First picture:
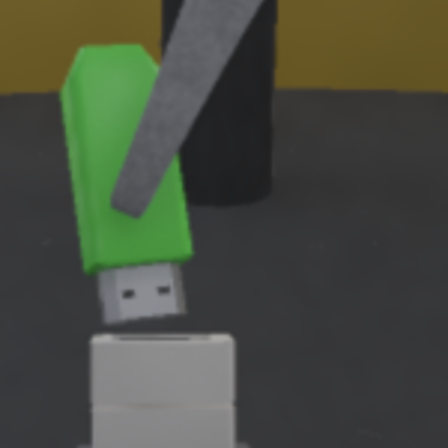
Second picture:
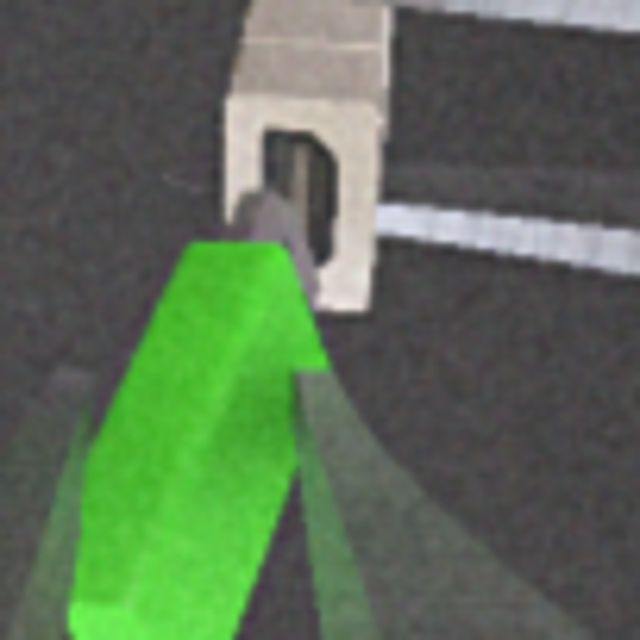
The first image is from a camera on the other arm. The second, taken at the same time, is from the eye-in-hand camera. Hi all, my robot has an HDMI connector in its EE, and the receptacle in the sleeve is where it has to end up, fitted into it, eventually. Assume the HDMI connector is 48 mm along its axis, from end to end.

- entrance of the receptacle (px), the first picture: (161, 338)
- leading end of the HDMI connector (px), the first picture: (146, 319)
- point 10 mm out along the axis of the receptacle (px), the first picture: (161, 278)
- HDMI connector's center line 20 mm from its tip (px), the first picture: (129, 204)
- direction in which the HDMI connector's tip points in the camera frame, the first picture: [0.15, 0.99, -0.06]
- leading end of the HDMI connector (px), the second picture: (286, 246)
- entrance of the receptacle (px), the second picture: (299, 206)
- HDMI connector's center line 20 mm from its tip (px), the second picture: (223, 396)
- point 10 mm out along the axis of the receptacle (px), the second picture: (288, 267)
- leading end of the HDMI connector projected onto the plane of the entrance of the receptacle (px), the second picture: (289, 227)
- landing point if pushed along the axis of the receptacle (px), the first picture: (146, 337)
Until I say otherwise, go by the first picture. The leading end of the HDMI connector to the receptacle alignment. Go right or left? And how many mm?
2.5 mm right
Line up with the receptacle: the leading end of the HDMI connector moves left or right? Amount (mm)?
2.5 mm right
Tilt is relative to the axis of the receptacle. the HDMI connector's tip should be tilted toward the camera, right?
no
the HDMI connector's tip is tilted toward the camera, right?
yes
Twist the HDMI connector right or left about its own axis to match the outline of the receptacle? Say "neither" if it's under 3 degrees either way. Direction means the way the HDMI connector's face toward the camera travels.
left
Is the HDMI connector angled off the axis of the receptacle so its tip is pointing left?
no
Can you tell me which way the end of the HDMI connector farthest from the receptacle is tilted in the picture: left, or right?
Left
